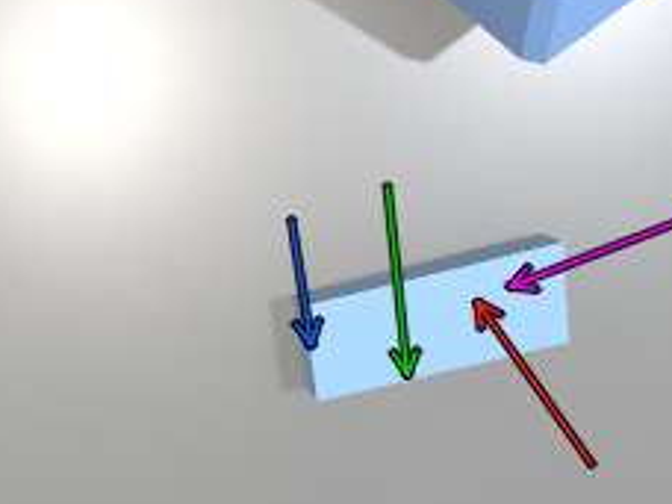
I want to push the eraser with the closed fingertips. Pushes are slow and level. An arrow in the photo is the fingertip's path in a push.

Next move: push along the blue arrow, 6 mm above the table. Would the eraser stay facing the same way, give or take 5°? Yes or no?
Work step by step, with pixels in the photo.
The push goes from (291, 219) to (311, 344).
In the photo, it goes mostly down.
The center of mass is at (428, 318).
The push's line passes left of the center of mass.
Pushing down, left of the center of mass, turns it counterclockwise.
Answer: No
